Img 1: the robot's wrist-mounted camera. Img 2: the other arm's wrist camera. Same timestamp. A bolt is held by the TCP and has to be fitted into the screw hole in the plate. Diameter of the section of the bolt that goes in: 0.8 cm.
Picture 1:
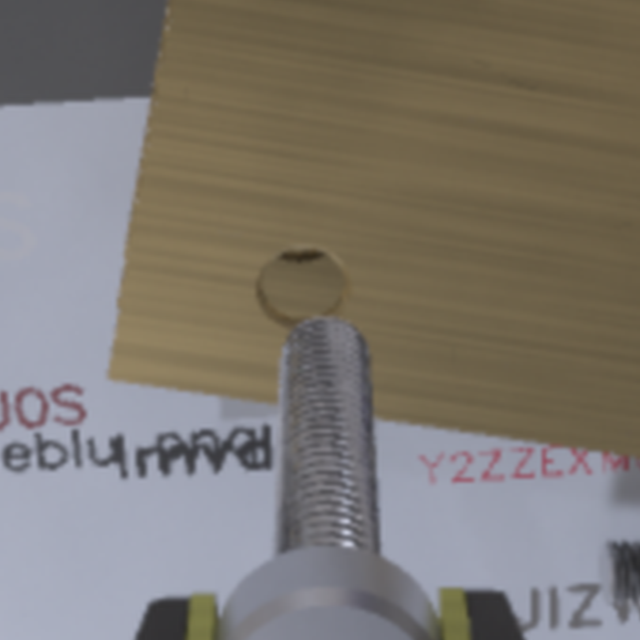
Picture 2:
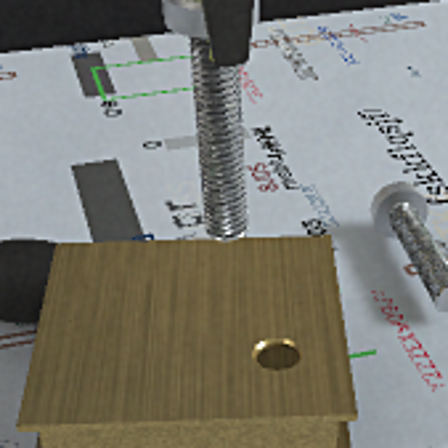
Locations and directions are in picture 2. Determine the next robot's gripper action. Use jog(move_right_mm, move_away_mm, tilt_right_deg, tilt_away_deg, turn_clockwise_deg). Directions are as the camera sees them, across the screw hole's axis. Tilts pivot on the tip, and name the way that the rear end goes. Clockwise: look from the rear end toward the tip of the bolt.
jog(8.9, 0.7, 1, 2, 0)
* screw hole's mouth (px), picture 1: (303, 288)
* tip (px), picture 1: (325, 354)
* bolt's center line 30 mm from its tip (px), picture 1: (327, 550)
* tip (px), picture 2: (226, 229)
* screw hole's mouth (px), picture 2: (277, 353)
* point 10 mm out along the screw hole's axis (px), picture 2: (276, 312)
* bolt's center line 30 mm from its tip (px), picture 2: (216, 79)
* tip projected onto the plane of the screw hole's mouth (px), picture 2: (232, 357)
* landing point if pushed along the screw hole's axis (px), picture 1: (313, 210)

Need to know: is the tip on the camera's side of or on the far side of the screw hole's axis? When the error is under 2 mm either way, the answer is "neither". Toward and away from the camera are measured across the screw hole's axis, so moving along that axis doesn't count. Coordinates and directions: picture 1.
camera's side

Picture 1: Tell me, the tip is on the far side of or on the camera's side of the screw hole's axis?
camera's side

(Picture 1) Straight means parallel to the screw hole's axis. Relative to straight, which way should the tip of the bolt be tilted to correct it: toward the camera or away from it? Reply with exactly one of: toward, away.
toward
